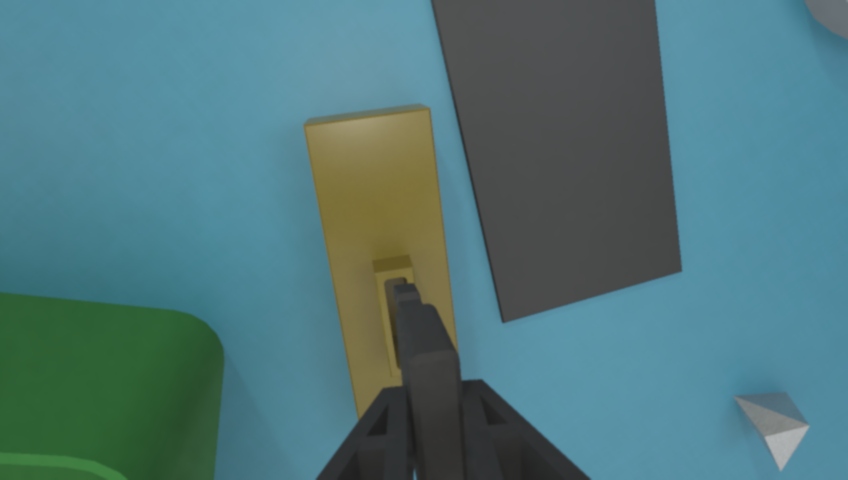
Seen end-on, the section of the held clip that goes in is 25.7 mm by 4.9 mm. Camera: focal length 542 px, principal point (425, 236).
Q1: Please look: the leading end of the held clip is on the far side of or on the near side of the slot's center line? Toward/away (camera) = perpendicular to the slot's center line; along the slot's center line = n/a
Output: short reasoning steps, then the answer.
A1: Tip at (408, 331), slot at (401, 324)
Gap along the axis ≈ 19.6 mm
Pushed straight in, it lands at (400, 297)
Its miss has a component of 26.2 px to the near side
Scale that way ≈ 3.43 px/mm
Offset = 26.2 / 3.43 = 7.6 mm
=> Near side

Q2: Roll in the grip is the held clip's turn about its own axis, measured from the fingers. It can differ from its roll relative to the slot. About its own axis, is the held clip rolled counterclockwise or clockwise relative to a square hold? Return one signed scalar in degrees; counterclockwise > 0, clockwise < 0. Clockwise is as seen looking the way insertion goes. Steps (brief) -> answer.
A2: Across its tip, its midline runs from (397, 332) to (418, 329)
Square in the fingers, that would run from (397, 332) to (418, 329)
So it's rolled about 0°
=> 0

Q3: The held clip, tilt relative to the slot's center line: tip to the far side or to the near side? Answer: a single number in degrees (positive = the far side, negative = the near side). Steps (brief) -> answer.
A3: If it were straight, the held clip would be seen about 27° from end-on
It's seen about 25° from end-on
Its back end leans 27 - 25 = 2° to the near side, so its tip points to the far side
=> 2

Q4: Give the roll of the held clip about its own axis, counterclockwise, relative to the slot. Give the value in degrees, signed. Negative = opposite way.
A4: -3

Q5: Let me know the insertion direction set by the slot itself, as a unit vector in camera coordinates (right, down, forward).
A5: [-0.14, -0.28, 0.95]

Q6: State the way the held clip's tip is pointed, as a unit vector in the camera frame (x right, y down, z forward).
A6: [-0.16, -0.24, 0.96]

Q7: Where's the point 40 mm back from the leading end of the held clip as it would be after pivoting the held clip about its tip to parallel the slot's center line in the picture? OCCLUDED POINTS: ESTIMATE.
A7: (434, 443)

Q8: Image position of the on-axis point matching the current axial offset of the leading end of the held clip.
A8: (409, 361)
